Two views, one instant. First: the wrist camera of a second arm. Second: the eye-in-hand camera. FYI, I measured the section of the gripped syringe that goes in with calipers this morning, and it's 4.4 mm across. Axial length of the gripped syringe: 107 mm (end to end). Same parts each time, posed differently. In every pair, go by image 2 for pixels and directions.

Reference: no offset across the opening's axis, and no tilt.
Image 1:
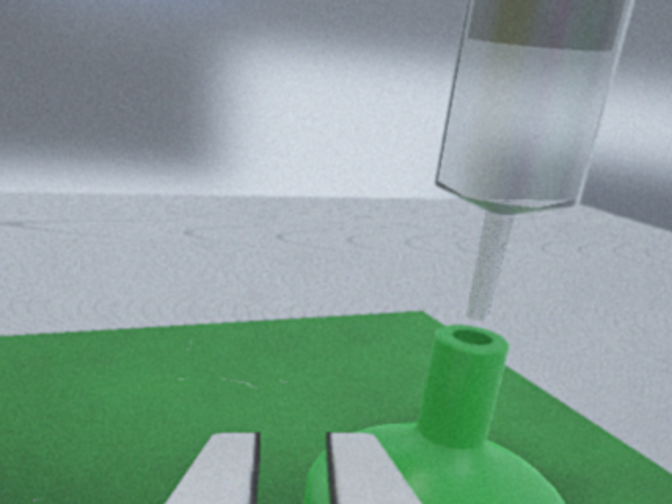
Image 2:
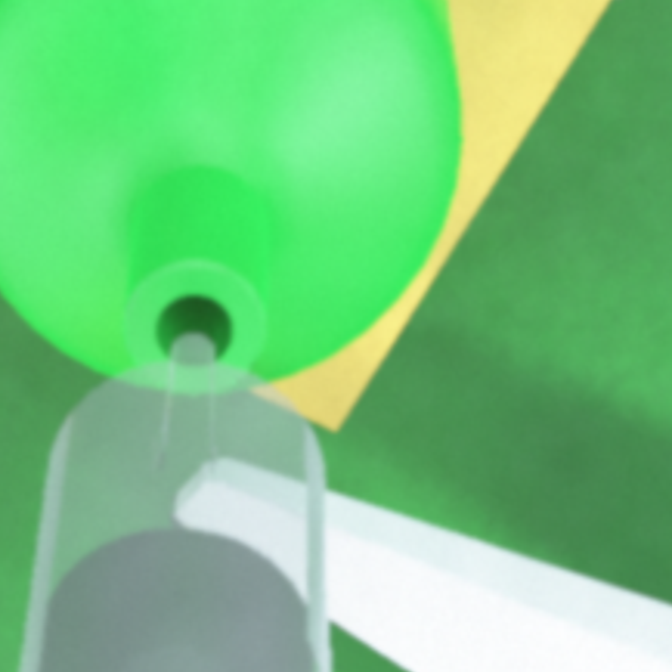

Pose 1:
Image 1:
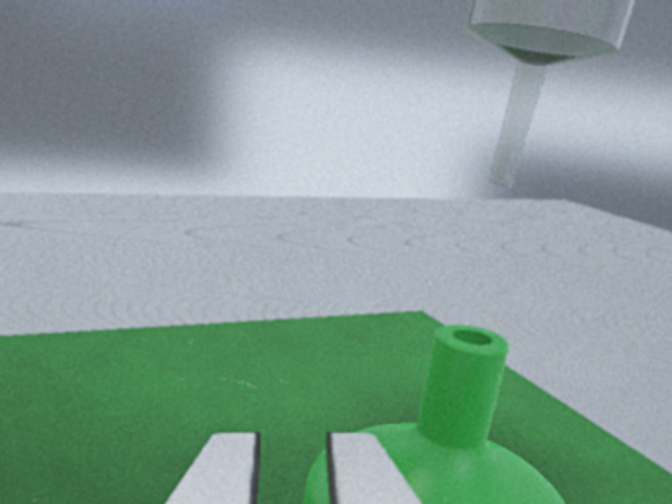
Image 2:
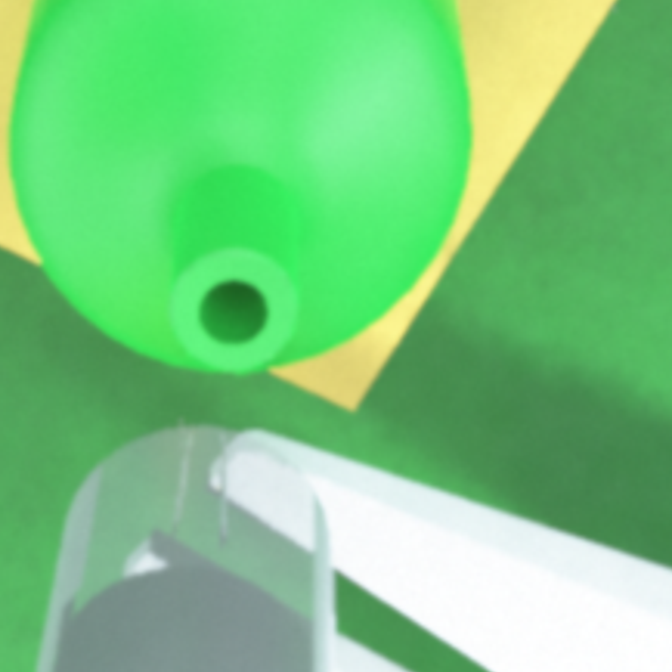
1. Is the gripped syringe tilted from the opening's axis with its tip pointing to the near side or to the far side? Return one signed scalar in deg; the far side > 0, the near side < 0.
7
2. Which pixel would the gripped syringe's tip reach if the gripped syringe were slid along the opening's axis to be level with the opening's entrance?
[213, 304]

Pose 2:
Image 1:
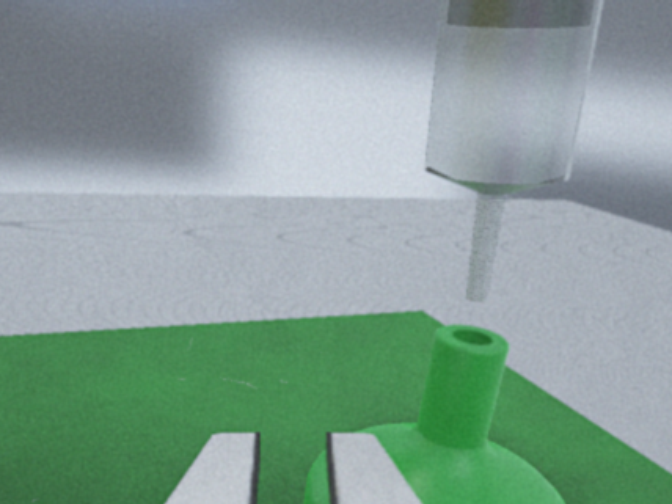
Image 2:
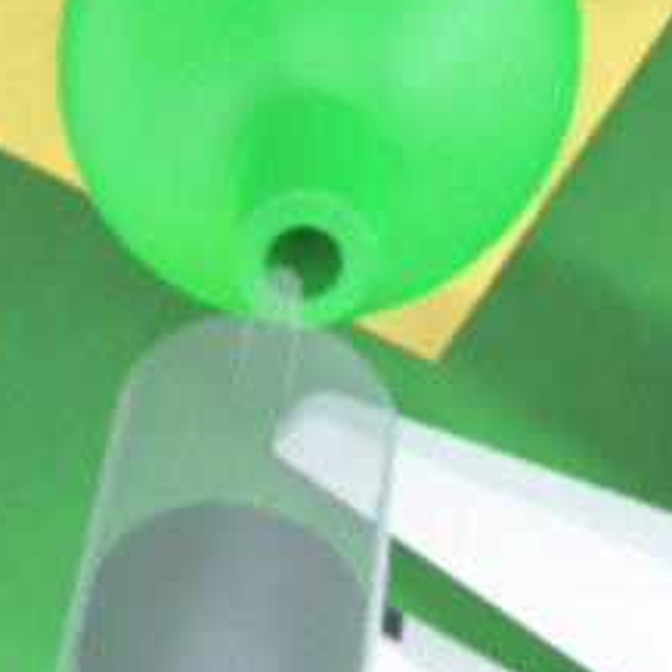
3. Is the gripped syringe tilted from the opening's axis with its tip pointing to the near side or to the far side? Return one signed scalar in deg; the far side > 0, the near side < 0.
-3
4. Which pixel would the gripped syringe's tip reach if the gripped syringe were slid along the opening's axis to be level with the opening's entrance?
[282, 249]

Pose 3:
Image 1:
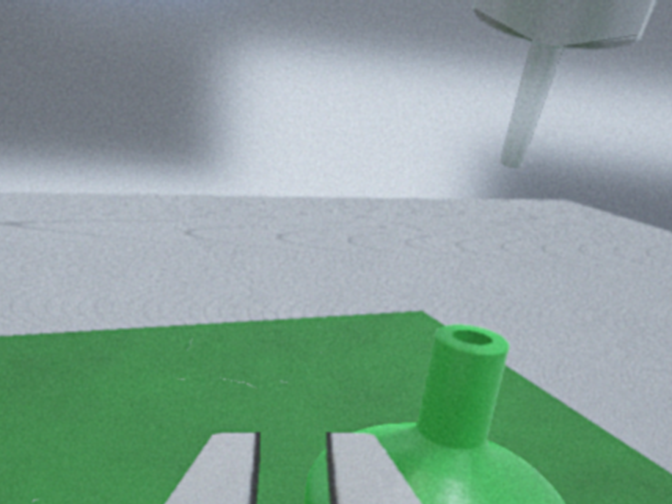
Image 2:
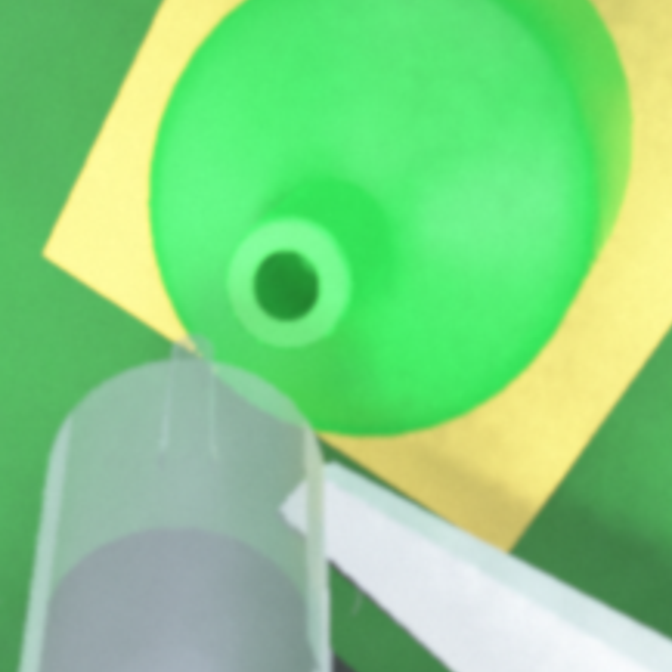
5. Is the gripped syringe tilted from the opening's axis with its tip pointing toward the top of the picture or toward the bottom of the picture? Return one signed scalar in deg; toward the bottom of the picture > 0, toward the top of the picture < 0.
-13
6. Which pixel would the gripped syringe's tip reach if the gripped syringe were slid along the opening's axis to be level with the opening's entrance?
[278, 273]

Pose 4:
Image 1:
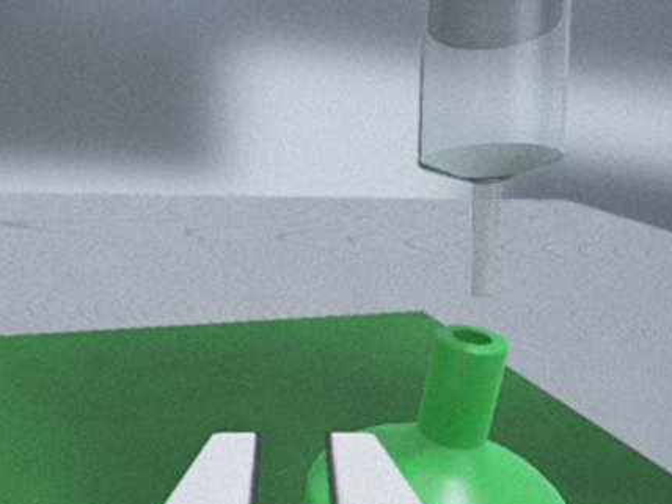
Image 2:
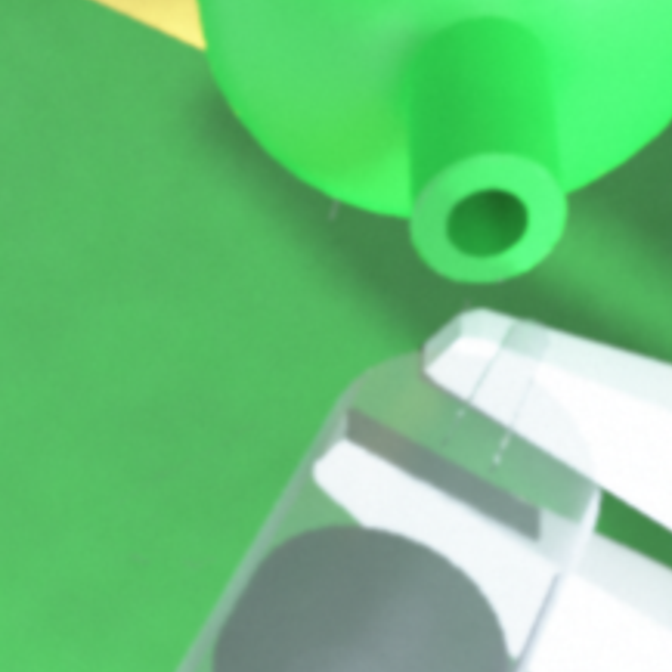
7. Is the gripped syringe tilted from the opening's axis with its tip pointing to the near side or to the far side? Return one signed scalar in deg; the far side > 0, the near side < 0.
13
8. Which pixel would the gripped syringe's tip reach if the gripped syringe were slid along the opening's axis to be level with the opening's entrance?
[522, 264]
